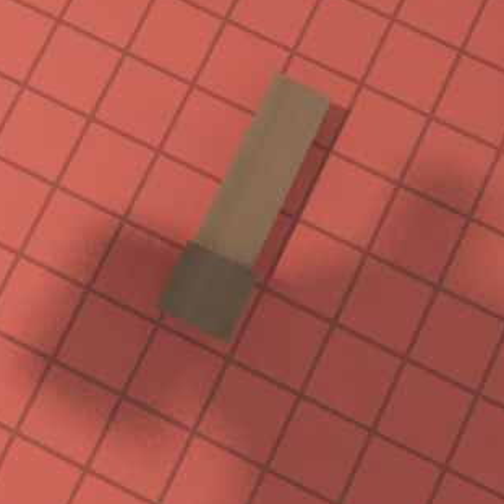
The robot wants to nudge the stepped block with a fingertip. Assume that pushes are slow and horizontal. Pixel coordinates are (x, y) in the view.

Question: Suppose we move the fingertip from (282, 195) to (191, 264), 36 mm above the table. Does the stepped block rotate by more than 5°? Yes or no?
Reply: No
